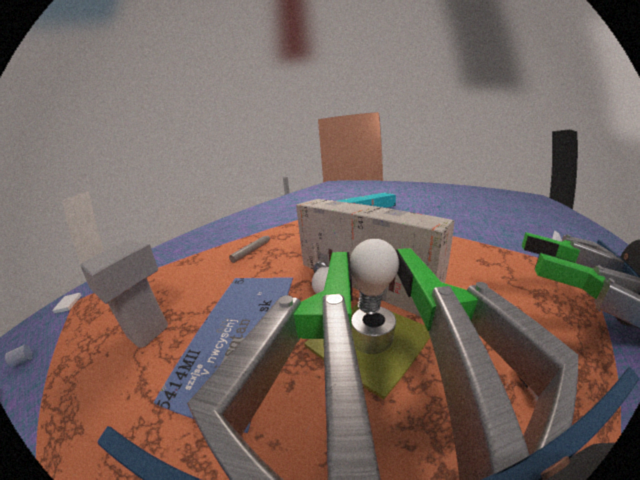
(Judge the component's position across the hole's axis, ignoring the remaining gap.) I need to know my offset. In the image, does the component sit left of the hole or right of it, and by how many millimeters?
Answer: Left of it, 3 mm
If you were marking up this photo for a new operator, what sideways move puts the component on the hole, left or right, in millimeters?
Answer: Right, 3 mm
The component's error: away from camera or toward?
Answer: Away from the camera.
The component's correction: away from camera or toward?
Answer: Toward the camera.
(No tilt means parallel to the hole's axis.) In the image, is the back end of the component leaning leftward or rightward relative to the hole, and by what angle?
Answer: Rightward, 4°
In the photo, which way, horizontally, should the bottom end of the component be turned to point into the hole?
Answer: Right
